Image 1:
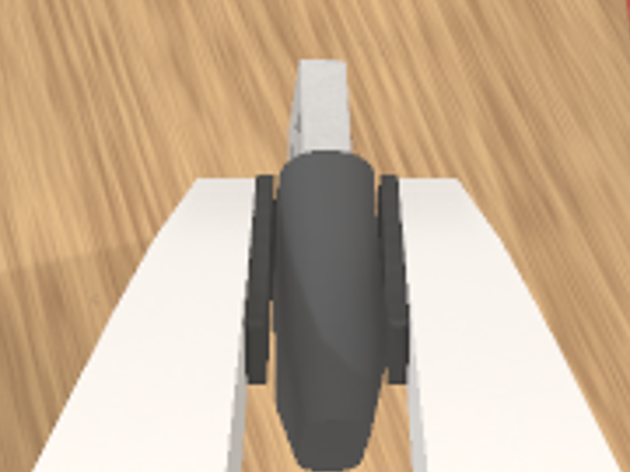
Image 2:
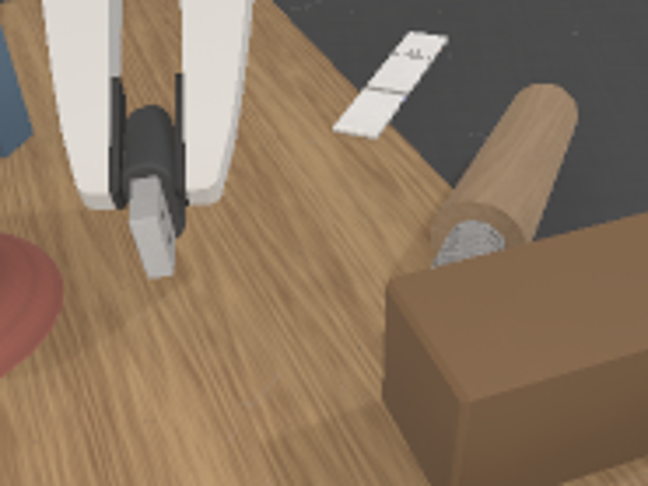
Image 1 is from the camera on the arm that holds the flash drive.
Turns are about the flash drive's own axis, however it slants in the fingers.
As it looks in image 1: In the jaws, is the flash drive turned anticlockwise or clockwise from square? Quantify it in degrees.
Clockwise, 6°
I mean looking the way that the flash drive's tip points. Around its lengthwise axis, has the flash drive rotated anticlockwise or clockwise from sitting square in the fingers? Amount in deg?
Clockwise, 6°
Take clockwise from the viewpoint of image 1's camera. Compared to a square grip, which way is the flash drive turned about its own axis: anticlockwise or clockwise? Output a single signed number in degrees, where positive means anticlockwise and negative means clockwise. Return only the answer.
-6
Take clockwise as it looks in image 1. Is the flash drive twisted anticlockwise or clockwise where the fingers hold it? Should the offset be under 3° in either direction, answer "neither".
Clockwise
